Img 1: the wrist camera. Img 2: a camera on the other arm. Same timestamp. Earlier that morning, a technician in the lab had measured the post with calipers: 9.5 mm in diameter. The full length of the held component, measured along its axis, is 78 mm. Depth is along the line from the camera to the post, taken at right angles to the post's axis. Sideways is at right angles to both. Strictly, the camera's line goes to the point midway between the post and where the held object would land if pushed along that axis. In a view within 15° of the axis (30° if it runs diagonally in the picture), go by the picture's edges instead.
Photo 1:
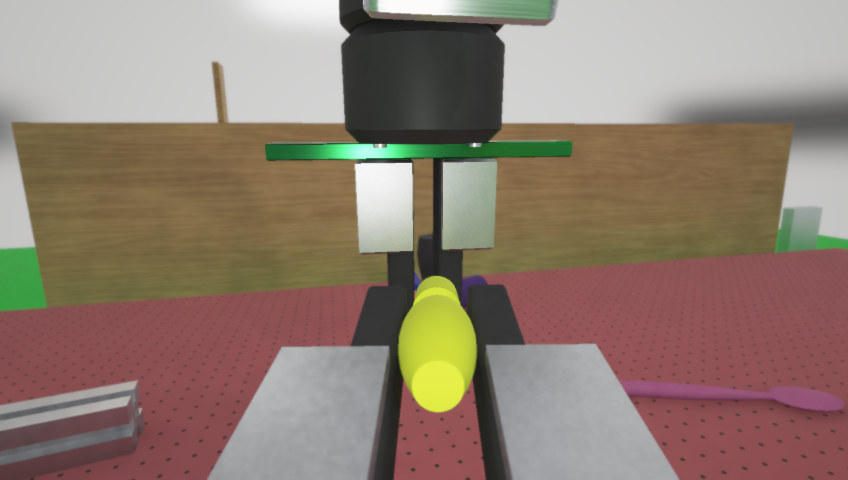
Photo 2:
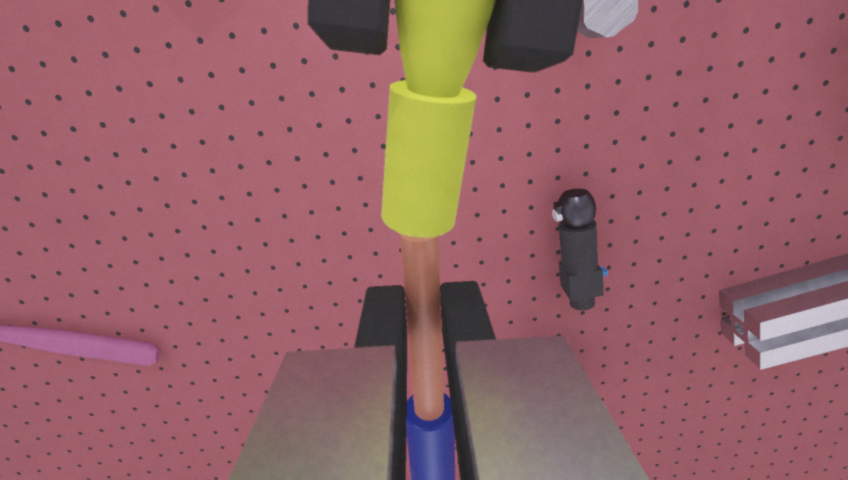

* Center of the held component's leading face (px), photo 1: [436, 296]
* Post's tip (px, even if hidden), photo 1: [431, 339]
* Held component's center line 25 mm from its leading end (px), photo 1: [436, 312]
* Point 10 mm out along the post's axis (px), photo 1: [436, 348]
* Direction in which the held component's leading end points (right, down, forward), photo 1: [0.03, -0.05, 1.00]
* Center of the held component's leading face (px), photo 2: [418, 218]
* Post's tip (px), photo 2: [419, 232]
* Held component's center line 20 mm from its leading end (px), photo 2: [430, 115]
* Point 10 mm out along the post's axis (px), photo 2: [416, 195]
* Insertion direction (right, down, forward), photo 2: [0.04, 0.87, 0.50]
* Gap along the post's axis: 13.9 mm
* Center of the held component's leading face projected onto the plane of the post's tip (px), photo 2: [421, 278]
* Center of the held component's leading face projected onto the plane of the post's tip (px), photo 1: [430, 287]
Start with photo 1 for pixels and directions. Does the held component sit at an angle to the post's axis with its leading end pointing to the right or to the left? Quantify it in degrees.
6.6° right
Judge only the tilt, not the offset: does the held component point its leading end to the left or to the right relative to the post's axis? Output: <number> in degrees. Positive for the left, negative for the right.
-6.6
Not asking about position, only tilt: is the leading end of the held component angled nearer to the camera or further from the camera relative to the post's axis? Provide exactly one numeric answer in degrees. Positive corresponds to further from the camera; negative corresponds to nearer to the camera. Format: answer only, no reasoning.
6.4
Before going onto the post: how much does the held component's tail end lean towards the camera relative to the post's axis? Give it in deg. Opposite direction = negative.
6.4
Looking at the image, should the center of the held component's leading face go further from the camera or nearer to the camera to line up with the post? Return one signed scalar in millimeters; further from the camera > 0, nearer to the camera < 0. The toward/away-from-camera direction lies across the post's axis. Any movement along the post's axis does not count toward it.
17.9
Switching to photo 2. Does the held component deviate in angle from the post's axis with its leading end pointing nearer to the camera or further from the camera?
Further
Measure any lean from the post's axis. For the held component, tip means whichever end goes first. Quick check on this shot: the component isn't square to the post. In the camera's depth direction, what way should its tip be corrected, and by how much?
Toward the camera, 2.9°
